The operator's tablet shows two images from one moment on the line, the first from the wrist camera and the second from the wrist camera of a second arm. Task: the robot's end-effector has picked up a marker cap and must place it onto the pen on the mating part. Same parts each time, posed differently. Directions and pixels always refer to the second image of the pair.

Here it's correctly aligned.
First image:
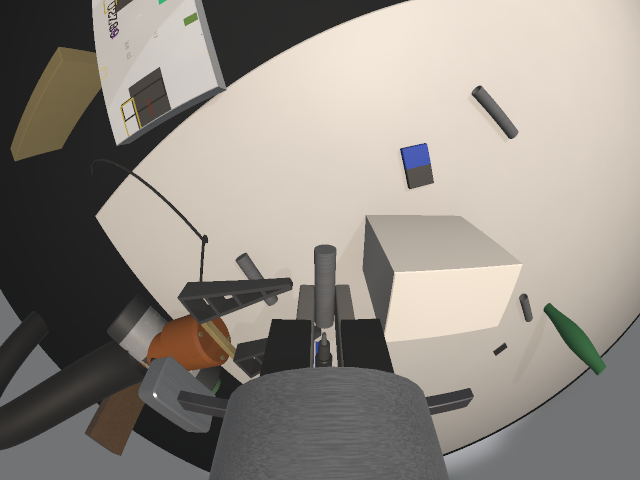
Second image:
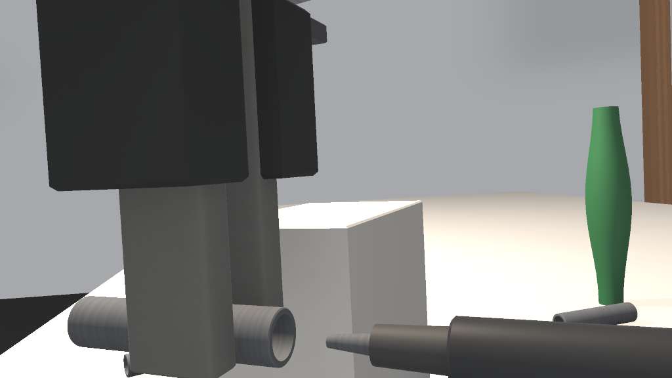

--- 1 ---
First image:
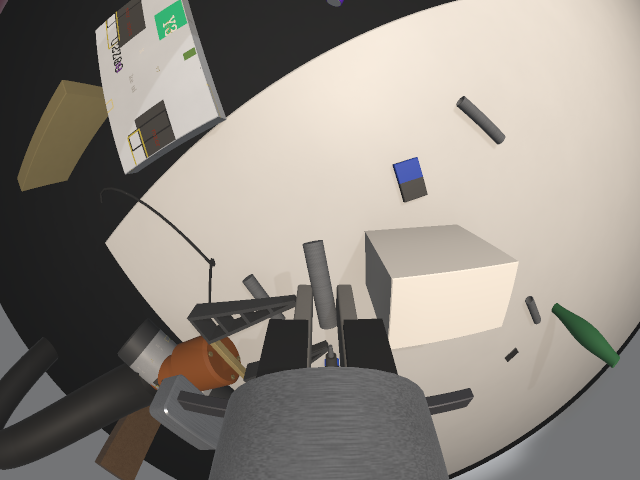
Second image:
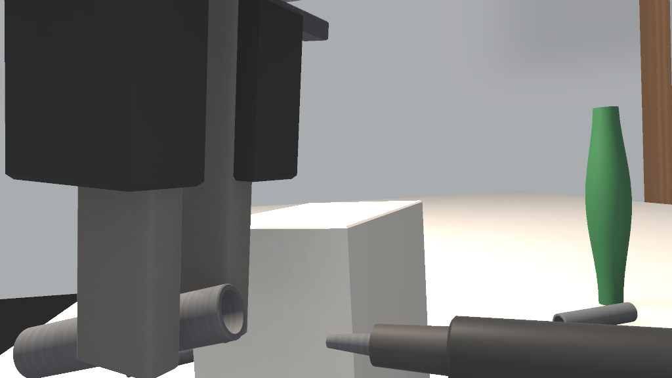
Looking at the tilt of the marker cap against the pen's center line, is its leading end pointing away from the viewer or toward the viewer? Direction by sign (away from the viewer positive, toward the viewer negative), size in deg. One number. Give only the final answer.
3
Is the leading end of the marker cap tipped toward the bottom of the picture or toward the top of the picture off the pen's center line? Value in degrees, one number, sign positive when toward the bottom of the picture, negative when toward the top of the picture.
-14
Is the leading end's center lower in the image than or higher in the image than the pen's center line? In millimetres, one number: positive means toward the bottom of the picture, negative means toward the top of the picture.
-4.7
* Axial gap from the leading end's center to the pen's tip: 23.0 mm

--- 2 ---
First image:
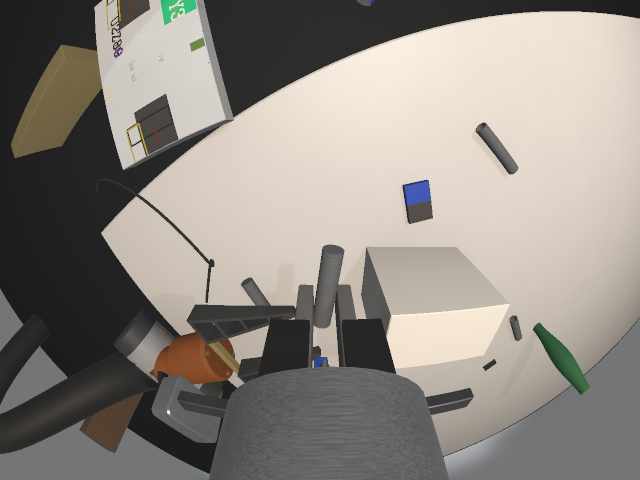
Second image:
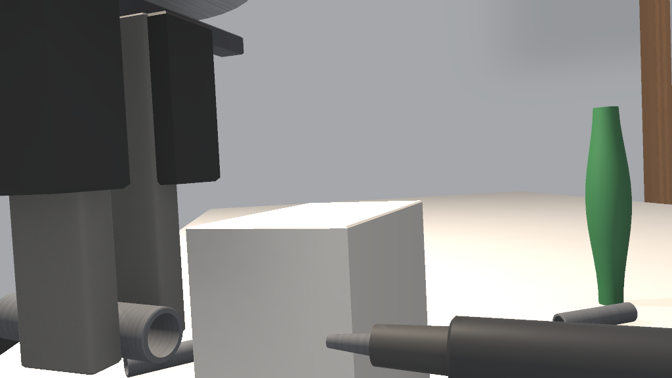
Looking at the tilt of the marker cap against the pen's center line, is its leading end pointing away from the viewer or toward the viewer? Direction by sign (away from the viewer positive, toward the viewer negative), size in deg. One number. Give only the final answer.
-5
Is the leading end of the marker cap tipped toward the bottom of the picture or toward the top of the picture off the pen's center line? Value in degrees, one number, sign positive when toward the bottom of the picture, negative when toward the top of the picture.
2
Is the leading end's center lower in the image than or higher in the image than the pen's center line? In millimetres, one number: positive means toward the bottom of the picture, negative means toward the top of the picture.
1.7
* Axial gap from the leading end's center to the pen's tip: 38.9 mm

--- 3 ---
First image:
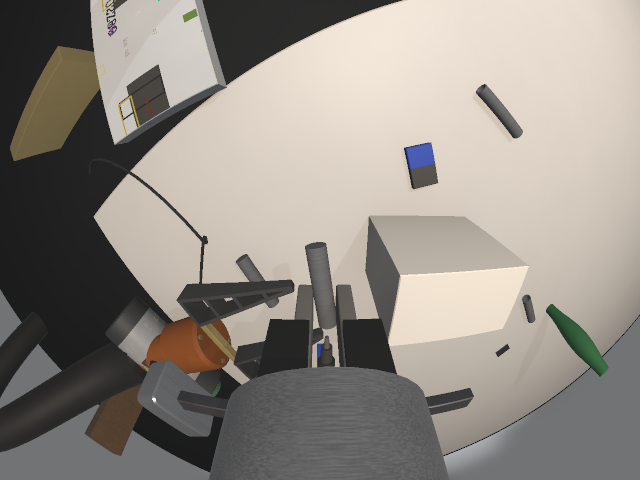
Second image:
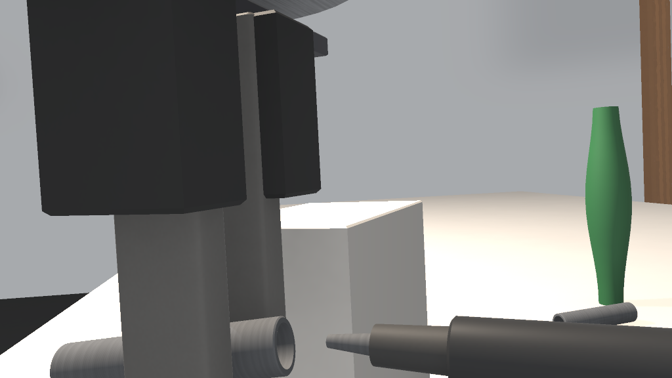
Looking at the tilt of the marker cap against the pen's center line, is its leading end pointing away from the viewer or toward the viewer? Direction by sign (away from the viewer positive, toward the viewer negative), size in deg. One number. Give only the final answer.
5
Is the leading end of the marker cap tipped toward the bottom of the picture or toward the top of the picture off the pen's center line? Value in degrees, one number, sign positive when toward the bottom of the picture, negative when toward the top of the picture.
-10
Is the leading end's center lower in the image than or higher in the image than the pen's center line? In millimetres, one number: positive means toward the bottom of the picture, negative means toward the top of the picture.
1.7
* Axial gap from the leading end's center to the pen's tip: 10.6 mm

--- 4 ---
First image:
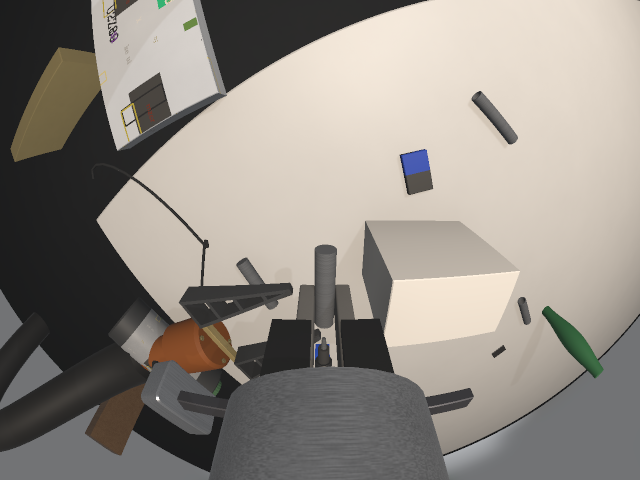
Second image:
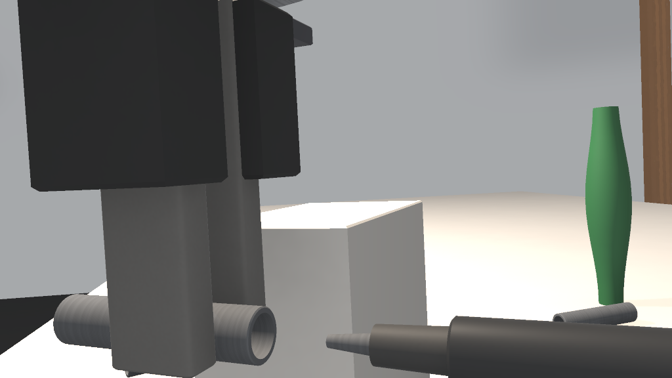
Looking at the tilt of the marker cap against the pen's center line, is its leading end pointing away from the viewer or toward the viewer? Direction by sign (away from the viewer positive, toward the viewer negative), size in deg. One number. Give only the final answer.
0
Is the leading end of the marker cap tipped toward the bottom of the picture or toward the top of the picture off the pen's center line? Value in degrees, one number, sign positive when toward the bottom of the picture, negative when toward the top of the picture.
0
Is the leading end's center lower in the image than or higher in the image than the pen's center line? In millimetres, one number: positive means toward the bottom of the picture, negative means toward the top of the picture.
0.0
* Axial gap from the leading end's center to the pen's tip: 15.5 mm

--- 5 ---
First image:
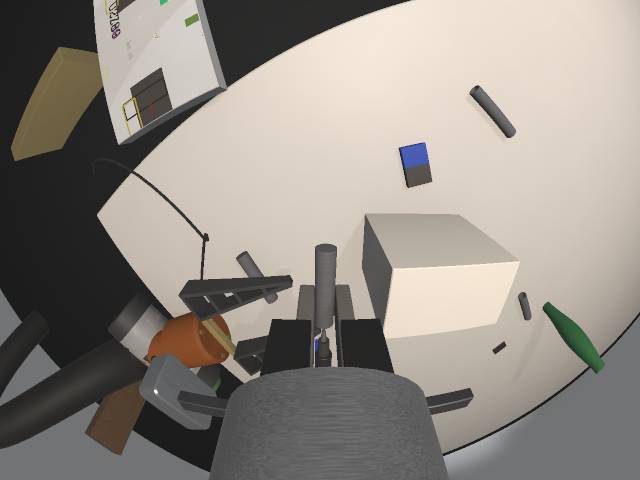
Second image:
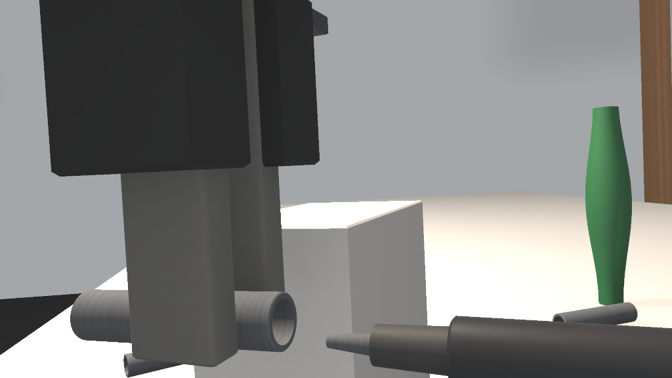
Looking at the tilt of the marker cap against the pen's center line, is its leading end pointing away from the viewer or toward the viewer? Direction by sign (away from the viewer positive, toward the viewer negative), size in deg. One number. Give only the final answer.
-1
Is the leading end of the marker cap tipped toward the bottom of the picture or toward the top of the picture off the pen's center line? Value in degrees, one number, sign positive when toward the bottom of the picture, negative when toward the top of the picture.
-2
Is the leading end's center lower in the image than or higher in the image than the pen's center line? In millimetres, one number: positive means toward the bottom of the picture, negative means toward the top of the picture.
-3.3
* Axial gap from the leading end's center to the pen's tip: 10.3 mm
